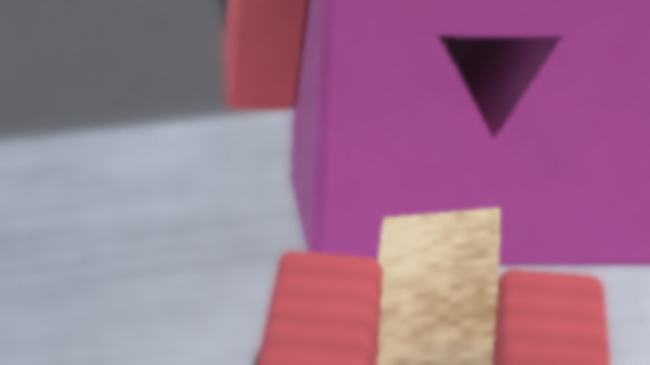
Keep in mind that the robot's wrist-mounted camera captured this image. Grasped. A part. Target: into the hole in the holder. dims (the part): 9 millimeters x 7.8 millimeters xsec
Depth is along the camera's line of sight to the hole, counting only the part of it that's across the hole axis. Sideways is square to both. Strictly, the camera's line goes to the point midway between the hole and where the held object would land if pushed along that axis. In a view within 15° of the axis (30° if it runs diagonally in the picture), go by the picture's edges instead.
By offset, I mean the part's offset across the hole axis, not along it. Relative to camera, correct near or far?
Near

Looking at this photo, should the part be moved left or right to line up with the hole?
It should be moved right.

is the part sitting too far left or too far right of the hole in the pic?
too far left

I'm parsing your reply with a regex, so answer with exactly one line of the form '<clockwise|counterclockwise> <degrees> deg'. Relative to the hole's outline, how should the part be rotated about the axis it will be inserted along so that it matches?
clockwise 10 deg

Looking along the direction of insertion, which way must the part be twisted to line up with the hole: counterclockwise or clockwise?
clockwise

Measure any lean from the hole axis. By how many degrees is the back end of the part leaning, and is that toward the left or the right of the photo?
11°, toward the left.
